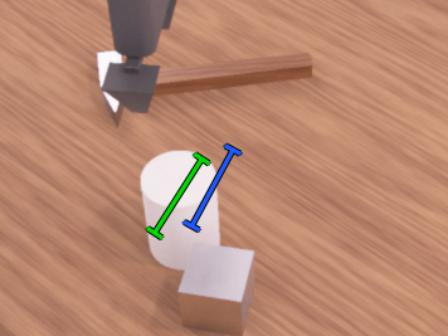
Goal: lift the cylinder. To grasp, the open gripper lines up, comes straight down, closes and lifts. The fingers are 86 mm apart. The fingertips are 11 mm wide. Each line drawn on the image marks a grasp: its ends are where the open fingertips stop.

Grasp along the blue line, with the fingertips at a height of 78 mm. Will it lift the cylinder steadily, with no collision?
No
